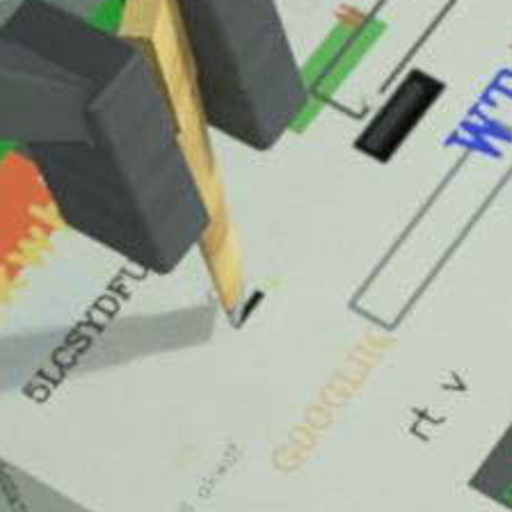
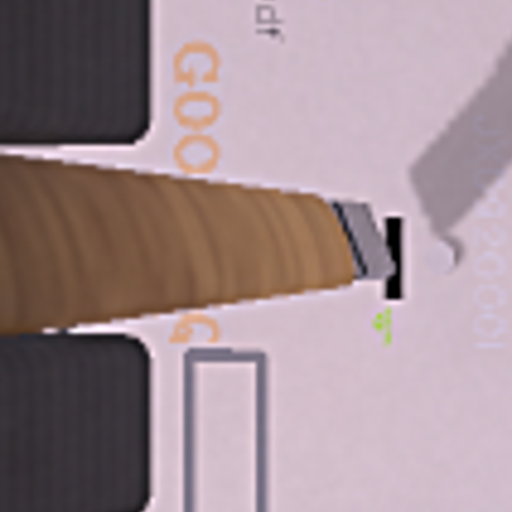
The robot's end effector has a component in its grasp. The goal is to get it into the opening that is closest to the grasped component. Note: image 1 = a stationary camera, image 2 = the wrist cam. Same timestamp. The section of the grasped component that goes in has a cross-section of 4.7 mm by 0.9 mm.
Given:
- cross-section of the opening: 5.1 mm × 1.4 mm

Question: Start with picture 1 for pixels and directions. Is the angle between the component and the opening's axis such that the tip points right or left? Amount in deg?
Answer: 0.0 degrees
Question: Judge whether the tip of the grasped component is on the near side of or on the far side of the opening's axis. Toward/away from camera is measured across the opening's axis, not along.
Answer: near side
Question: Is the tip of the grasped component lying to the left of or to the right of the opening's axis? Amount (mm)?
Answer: left, 1 mm
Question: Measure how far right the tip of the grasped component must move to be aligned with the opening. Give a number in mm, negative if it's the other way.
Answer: +1
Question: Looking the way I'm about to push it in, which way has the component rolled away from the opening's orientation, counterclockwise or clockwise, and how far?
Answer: Counterclockwise, 25.6°.
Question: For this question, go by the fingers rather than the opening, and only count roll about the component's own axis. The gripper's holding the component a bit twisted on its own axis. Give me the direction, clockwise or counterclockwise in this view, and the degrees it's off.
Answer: Counterclockwise, 25.6°
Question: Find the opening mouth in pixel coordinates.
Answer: (247, 309)
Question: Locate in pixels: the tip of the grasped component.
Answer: (238, 308)
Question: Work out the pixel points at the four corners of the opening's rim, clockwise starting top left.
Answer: (256, 288), (266, 294), (238, 330), (228, 324)
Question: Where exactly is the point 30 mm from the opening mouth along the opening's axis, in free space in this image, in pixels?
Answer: (204, 170)
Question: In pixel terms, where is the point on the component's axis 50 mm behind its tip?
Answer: (161, 62)
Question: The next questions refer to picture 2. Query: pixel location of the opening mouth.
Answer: (392, 258)
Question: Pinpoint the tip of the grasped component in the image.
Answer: (376, 240)
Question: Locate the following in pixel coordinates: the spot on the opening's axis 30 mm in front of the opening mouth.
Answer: (54, 264)
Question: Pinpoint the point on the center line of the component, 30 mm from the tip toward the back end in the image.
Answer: (25, 240)
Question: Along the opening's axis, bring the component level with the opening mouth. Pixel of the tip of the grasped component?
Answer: (393, 240)
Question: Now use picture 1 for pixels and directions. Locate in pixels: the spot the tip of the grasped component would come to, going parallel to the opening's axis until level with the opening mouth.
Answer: (240, 316)
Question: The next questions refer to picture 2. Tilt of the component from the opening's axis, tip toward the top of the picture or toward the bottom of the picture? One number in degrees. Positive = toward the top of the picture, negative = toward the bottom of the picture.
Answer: 0.0
